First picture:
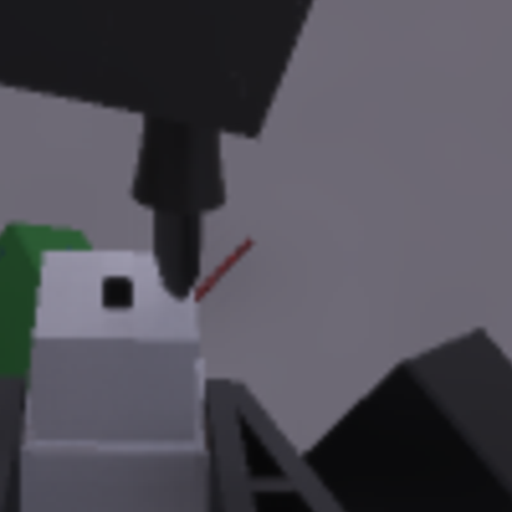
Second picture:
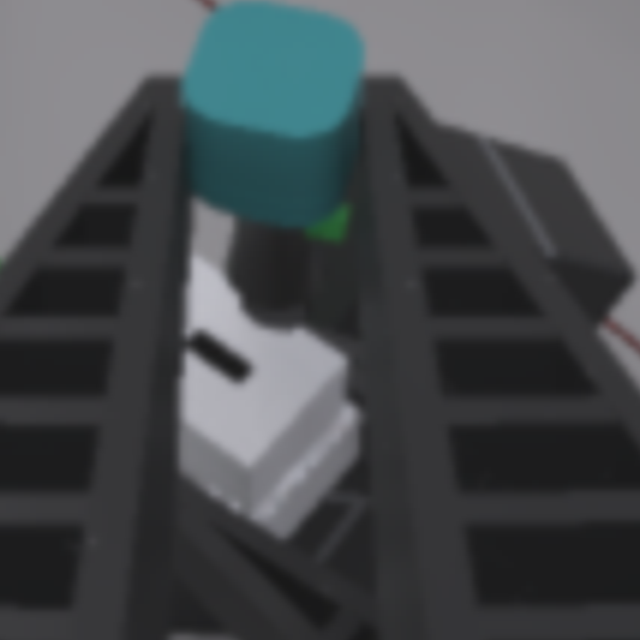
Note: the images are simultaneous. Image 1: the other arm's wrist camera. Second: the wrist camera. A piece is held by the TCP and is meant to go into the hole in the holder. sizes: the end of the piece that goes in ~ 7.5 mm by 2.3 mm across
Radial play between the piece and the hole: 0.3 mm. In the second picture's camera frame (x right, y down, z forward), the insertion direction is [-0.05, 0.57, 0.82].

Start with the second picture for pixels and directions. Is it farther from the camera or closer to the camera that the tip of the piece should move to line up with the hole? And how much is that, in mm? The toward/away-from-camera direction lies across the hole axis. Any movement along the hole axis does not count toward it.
Closer, 2.9 mm

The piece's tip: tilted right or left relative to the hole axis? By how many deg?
0°

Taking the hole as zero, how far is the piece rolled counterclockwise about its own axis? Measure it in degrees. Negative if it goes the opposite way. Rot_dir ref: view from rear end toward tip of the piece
24

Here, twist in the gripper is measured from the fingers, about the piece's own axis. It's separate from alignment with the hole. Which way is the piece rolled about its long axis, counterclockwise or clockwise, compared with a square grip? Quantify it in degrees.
Clockwise, 14°
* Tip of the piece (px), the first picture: x=175, y=292
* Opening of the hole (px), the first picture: x=117, y=292
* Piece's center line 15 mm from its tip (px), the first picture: x=180, y=158
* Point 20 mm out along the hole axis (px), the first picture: x=120, y=114
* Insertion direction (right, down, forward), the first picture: [-0.03, 0.85, 0.52]
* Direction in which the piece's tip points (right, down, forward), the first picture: [-0.03, 0.85, 0.52]
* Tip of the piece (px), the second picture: x=274, y=325
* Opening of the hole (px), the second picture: x=218, y=356
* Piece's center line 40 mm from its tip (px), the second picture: x=274, y=94
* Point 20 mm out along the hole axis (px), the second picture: x=213, y=254
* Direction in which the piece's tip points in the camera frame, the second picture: [-0.05, 0.57, 0.82]
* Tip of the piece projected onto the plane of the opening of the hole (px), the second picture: x=274, y=332
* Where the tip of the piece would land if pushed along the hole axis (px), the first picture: x=174, y=304
